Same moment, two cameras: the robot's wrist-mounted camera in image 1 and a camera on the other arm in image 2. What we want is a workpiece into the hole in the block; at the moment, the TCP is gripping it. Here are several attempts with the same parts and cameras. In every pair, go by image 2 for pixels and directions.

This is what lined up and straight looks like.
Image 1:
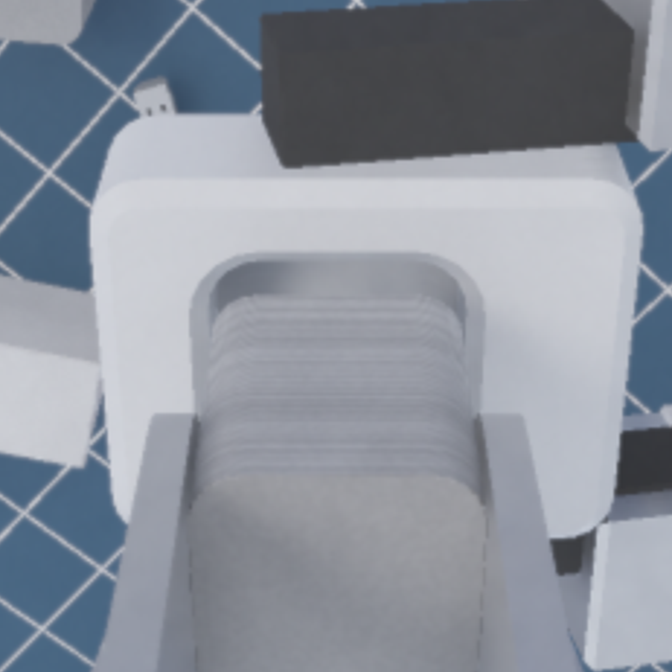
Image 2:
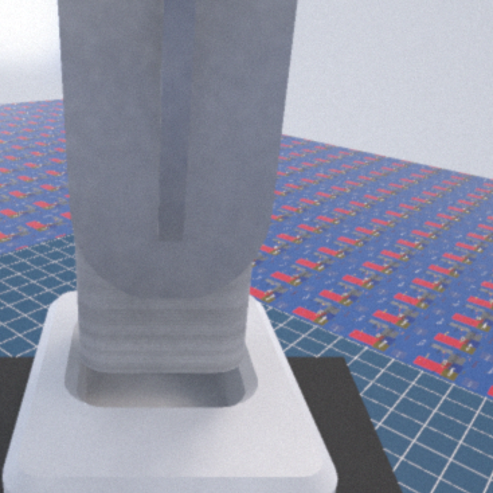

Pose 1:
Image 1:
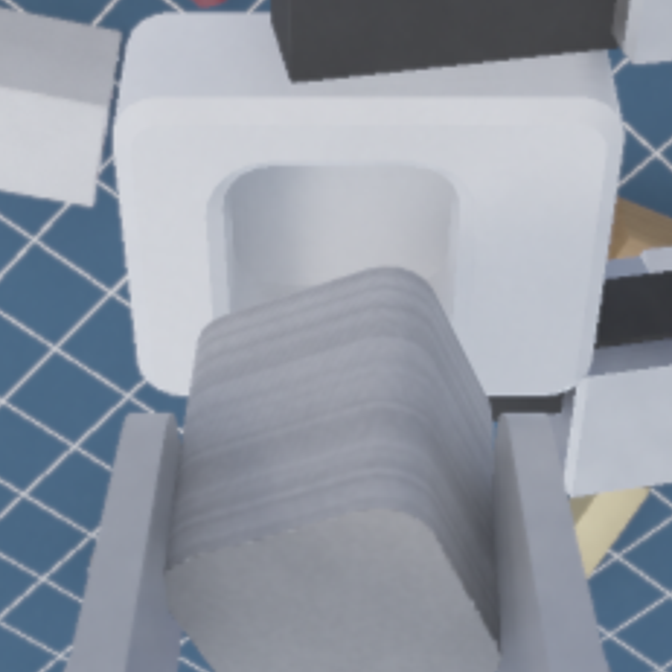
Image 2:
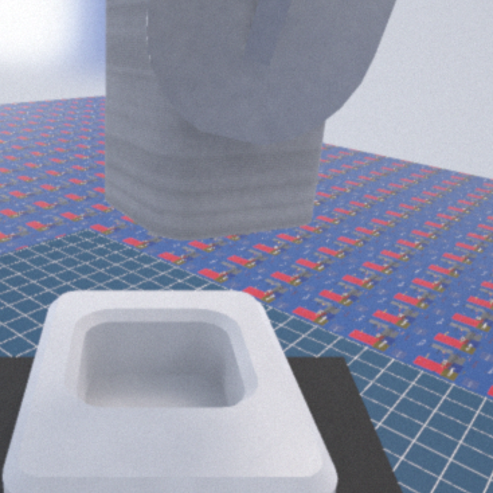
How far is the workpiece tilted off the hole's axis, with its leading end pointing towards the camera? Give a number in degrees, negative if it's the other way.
2

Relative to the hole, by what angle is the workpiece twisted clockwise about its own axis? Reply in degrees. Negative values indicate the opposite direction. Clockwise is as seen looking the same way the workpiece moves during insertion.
-24

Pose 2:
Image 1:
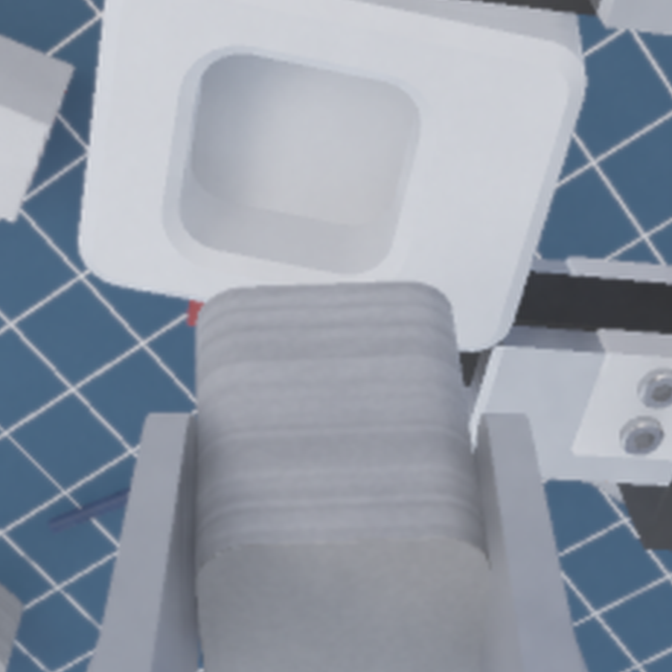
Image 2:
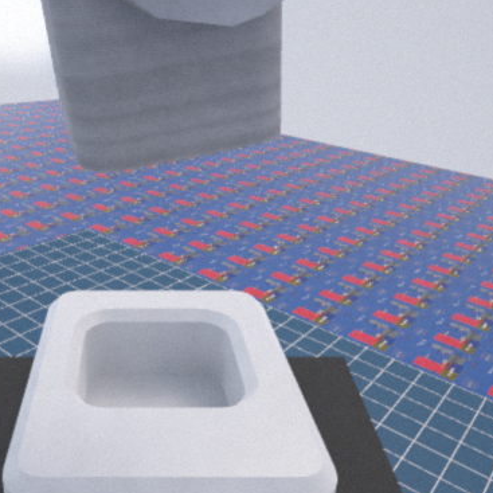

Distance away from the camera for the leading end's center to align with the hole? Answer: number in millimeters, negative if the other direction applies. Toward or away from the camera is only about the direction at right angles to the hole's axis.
5.6

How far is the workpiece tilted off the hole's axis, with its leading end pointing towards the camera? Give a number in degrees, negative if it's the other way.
-8

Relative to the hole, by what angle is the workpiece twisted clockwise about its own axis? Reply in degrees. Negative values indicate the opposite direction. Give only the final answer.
-11

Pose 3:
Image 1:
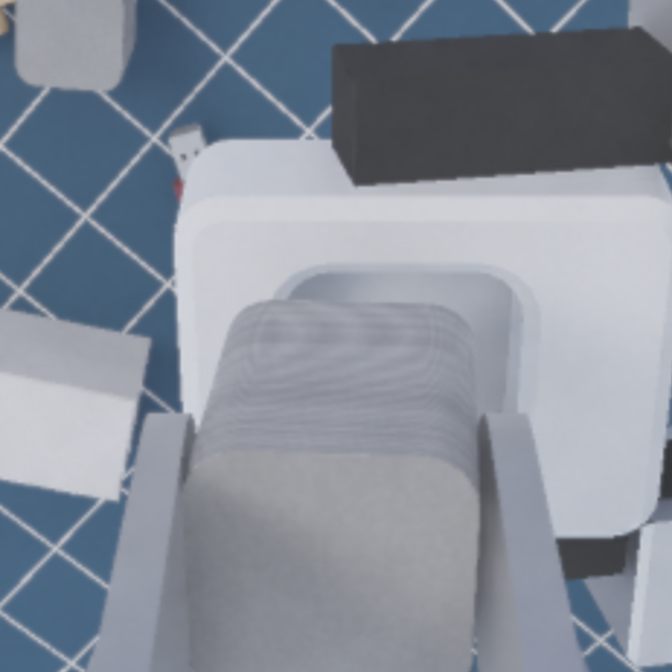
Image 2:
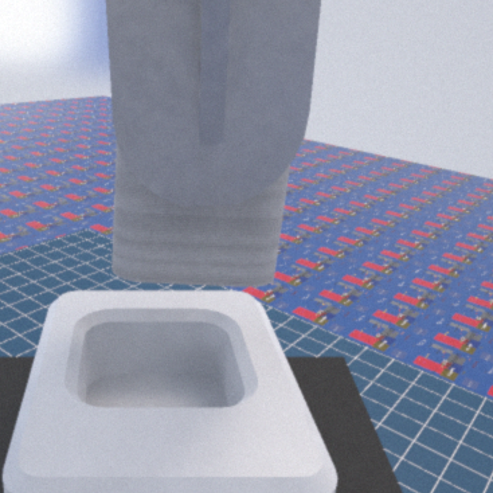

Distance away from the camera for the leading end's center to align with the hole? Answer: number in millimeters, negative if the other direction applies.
-6.0

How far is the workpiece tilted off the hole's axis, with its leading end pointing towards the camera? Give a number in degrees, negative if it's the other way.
4

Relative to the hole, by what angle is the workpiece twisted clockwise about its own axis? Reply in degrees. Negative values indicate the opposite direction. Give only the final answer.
0
